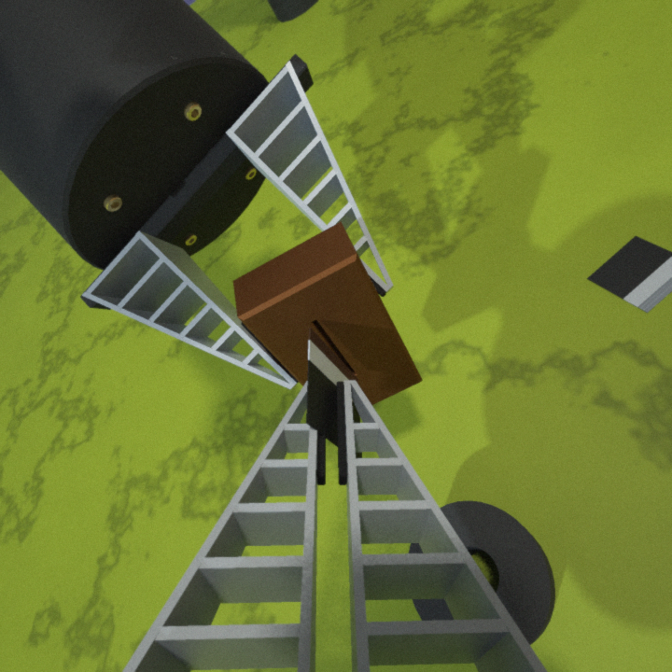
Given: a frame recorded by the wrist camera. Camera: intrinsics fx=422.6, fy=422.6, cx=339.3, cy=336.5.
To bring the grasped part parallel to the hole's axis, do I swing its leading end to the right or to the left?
left
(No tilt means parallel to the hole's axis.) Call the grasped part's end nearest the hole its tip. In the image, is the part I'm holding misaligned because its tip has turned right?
Yes
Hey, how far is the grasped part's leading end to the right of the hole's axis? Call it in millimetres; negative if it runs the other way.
-0.6
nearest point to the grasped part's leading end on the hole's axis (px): (339, 359)
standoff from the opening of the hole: 3.3 mm
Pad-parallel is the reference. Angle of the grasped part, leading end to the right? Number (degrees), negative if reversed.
0
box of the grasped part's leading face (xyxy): [310, 329, 357, 377]
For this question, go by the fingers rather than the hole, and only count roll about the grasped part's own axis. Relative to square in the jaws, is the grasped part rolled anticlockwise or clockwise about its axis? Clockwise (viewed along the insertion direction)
anticlockwise
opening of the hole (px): (336, 350)
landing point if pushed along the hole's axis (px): (332, 347)
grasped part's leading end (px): (335, 355)
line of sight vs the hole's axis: 48°
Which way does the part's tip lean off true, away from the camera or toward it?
Toward
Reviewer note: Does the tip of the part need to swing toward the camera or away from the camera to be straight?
The tip needs to swing 3° away from the camera.
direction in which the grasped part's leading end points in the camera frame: [-0.02, -0.78, 0.63]
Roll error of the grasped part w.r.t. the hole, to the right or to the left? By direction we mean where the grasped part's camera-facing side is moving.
left
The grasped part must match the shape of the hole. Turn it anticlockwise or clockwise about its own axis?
clockwise
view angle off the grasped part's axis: 53°
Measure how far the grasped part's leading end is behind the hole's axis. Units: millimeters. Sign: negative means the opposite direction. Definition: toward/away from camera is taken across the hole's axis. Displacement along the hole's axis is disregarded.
-1.9
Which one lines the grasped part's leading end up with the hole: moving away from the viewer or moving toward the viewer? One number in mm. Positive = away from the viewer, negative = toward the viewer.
1.9
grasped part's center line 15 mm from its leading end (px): (336, 403)
